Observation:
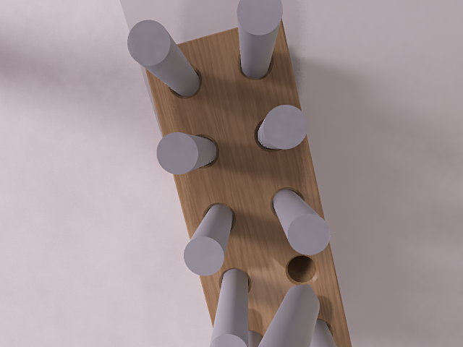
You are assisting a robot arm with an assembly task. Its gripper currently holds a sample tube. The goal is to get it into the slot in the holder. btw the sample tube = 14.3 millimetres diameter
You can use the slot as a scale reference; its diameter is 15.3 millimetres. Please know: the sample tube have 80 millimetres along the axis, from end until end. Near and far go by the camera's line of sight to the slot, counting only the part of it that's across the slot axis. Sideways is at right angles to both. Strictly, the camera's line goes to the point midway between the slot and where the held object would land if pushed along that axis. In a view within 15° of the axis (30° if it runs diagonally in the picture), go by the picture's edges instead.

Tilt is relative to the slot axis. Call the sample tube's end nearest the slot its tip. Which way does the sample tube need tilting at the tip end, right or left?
Left
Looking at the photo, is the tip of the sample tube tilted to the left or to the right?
To the right.
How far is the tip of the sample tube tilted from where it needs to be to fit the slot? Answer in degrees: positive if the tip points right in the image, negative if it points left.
+20°
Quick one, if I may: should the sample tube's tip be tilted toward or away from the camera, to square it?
Toward
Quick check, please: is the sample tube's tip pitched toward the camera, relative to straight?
No
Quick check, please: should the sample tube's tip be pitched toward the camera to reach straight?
Yes
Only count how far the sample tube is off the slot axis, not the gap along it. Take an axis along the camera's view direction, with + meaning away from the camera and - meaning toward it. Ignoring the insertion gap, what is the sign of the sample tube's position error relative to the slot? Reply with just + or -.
+
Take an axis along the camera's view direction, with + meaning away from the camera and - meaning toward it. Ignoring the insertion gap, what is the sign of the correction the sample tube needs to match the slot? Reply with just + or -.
-
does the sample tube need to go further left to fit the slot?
no
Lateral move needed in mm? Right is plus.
1.0 mm
